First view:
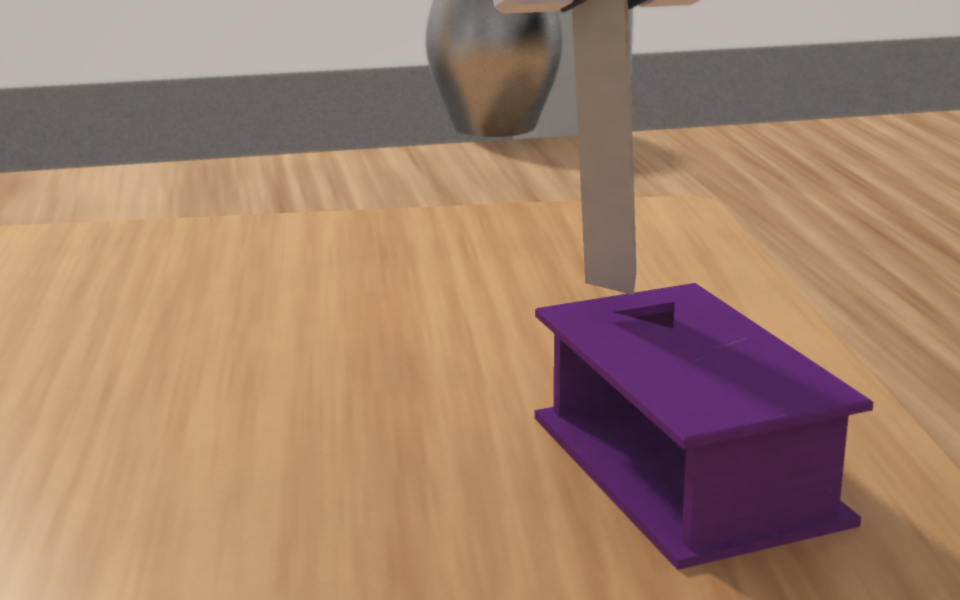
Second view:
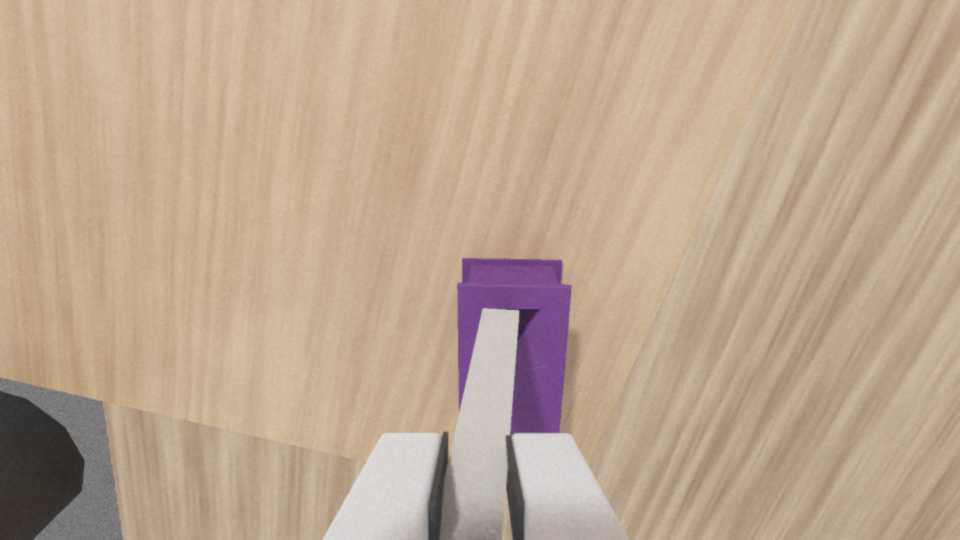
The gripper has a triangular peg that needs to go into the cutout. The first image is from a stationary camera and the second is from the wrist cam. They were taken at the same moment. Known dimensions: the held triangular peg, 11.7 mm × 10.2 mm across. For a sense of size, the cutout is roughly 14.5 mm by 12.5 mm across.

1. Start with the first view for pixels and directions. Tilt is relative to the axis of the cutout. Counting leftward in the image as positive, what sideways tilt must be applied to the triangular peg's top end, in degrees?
-3°

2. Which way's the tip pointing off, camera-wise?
Away from the camera.

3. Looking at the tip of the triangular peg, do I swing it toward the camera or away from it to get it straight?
Toward

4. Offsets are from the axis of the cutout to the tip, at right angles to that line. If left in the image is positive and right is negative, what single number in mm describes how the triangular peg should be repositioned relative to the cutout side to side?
-7.3 mm
